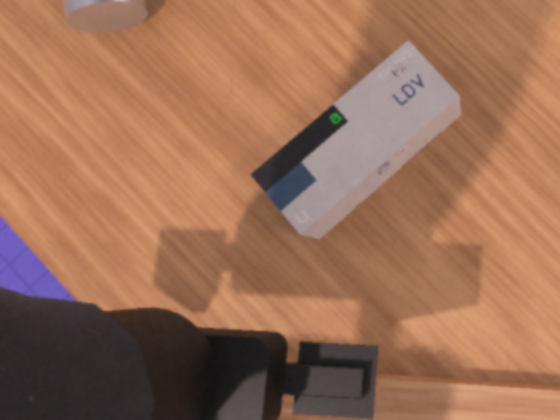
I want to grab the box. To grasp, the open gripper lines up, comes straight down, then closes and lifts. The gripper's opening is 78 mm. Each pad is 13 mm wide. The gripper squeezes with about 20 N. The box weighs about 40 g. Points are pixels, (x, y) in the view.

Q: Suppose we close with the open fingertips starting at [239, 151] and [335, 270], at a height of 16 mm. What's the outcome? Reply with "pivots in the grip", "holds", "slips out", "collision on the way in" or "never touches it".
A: holds
